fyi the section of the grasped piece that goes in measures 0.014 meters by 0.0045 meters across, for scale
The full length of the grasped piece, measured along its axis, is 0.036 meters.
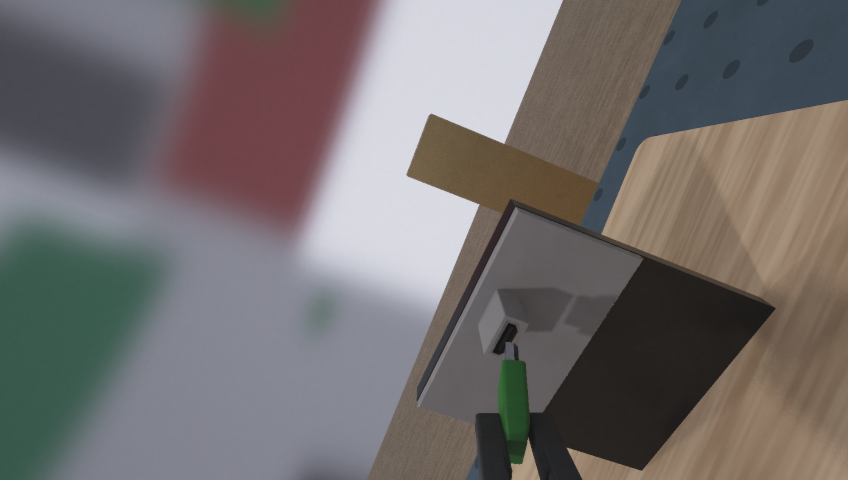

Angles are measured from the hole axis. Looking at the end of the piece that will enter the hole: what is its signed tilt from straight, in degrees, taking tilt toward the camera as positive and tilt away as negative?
13°
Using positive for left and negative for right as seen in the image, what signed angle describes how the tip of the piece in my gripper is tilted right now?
-12°
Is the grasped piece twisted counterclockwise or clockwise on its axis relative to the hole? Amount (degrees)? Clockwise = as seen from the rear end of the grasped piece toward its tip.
counterclockwise, 23°
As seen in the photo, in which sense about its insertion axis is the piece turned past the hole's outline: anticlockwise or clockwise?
anticlockwise
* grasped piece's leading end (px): (510,354)
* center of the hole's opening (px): (506,339)
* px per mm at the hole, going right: 2.6
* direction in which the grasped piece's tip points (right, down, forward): [0.12, -0.62, 0.78]
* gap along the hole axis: 9 mm
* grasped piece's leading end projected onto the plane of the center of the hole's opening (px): (506,339)
